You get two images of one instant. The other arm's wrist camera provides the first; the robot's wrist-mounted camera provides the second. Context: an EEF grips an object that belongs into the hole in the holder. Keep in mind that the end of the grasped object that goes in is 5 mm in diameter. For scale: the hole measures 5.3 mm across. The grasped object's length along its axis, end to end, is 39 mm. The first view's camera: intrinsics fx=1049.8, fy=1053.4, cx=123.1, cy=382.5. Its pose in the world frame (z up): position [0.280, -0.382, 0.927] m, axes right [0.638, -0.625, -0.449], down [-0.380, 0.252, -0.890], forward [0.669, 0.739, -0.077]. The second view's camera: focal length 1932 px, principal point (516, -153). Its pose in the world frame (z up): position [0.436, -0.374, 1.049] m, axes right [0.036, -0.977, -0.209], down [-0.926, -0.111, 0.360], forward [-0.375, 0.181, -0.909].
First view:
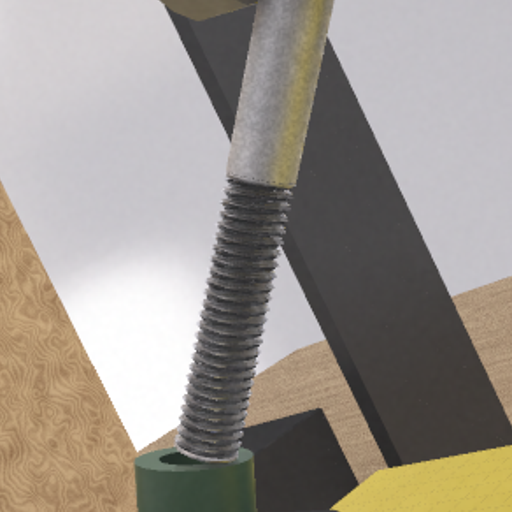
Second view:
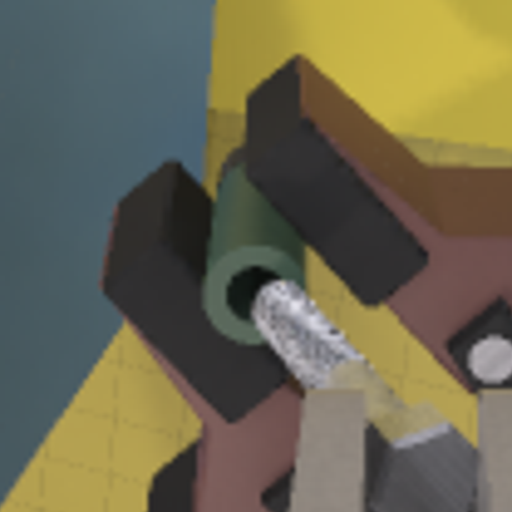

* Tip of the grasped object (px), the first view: (205, 451)
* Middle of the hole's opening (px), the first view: (193, 457)
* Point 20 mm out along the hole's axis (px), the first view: (175, 190)
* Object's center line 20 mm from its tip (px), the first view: (259, 181)
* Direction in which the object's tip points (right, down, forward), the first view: [-0.16, 0.94, 0.30]
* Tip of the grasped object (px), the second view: (278, 307)
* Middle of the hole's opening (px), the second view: (255, 294)
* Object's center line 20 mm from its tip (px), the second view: (349, 389)
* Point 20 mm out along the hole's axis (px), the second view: (250, 391)
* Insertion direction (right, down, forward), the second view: [-0.11, -0.15, 0.98]
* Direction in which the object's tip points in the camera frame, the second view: [-0.39, -0.10, 0.92]
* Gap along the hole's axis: 0.8 mm
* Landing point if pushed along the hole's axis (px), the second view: (278, 303)
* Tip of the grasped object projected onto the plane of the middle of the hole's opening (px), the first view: (206, 462)

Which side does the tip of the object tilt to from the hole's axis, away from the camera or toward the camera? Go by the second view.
Away

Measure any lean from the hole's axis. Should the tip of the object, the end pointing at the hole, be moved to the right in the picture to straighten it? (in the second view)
Yes

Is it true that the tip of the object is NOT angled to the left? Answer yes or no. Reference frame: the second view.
no

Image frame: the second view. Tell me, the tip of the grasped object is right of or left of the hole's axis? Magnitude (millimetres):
2.0 mm right

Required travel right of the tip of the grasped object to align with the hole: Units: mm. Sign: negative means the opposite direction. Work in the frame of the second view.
-2.0

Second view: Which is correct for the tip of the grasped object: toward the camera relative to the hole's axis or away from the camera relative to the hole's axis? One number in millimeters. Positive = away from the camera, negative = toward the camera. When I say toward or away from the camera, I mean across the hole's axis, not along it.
+0.8

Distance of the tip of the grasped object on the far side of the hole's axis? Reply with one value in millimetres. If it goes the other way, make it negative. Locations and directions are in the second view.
+0.8
